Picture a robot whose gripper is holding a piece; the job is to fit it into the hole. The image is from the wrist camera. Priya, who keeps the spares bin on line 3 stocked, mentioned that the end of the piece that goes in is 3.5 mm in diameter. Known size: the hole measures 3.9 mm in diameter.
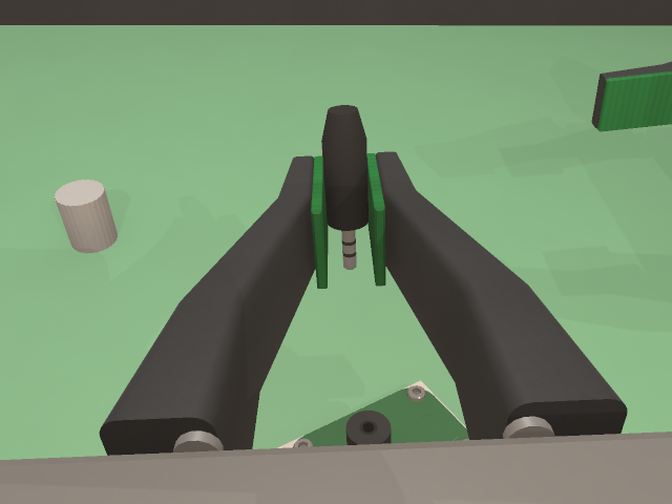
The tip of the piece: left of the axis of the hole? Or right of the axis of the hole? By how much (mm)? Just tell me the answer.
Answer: Left, 3.4 mm
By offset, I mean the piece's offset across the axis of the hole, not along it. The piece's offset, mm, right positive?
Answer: -3.4 mm
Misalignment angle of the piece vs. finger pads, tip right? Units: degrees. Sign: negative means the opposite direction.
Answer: 0.0
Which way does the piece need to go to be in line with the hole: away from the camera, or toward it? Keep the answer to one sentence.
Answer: It needs to go toward the camera.
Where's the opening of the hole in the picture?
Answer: (368, 427)
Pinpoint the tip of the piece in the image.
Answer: (350, 267)
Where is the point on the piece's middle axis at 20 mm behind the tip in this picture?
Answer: (346, 199)
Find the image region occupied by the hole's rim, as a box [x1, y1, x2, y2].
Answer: [362, 422, 374, 432]
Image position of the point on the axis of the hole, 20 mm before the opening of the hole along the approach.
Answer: (366, 380)
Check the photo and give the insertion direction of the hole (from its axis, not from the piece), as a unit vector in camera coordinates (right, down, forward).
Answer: [0.05, 0.85, 0.52]
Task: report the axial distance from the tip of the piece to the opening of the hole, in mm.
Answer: 57.7 mm
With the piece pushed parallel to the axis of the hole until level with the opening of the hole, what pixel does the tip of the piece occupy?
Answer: (357, 419)
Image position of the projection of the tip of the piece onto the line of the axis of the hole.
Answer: (363, 274)
